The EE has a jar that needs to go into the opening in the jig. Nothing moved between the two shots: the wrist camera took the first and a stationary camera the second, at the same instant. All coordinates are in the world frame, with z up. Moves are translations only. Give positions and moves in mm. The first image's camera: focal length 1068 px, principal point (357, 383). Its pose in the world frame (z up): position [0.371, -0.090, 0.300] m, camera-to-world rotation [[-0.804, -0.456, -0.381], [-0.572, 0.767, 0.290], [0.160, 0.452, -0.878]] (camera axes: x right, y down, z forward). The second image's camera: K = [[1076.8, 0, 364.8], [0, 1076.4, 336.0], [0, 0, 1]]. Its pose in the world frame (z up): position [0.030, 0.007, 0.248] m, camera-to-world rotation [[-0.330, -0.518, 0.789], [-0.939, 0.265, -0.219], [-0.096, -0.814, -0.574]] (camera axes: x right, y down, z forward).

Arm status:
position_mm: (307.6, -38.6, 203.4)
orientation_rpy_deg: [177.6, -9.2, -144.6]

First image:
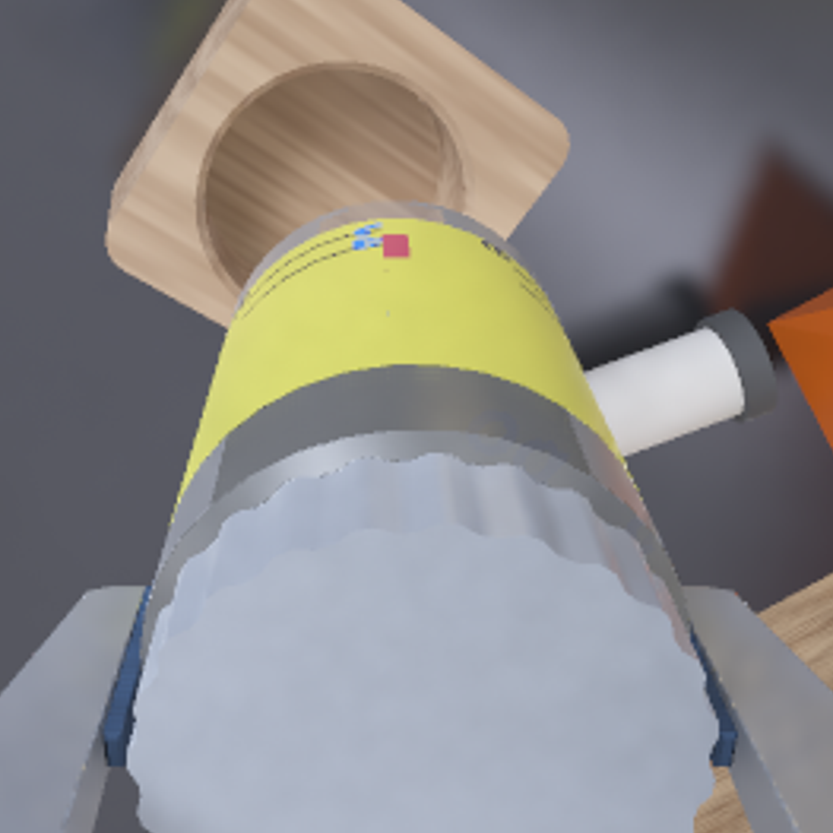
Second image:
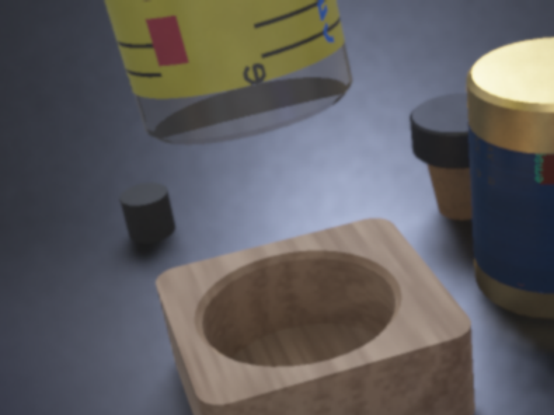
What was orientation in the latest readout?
[177.6, -9.2, -144.6]
